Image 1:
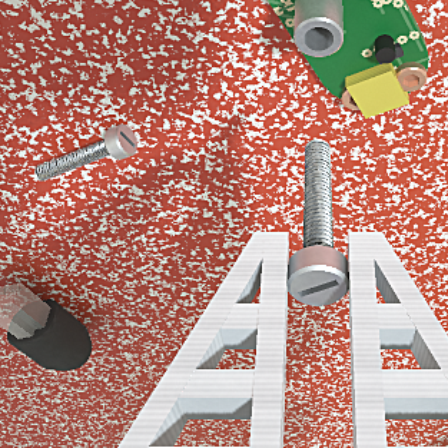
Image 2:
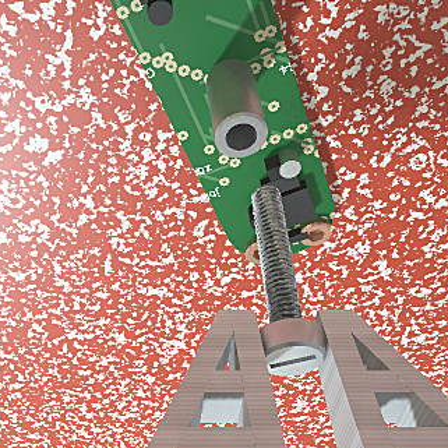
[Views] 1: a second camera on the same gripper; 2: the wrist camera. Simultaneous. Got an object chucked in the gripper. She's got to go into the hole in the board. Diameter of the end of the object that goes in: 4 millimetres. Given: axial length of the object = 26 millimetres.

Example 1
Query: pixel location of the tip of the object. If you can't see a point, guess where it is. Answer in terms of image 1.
(317, 148)
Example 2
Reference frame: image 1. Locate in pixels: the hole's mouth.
(318, 39)
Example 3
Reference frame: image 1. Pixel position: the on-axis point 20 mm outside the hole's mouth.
(318, 122)
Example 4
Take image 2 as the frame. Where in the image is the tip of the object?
(265, 195)
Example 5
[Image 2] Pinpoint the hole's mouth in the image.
(241, 137)
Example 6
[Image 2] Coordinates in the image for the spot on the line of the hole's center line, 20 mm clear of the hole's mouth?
(258, 219)
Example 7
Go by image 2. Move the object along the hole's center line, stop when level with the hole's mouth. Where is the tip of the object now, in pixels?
(246, 110)
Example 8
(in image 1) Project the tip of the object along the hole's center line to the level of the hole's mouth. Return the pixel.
(317, 61)
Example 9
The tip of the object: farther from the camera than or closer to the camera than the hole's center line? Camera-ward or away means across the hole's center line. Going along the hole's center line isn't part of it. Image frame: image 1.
farther
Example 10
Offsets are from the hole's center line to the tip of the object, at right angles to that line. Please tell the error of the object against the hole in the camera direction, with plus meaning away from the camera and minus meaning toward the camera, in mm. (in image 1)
+4.8 mm
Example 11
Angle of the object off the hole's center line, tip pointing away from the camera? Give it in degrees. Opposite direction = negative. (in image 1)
7
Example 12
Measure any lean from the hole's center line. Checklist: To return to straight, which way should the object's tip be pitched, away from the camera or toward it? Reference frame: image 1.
The tip should be pitched 7° toward the camera.
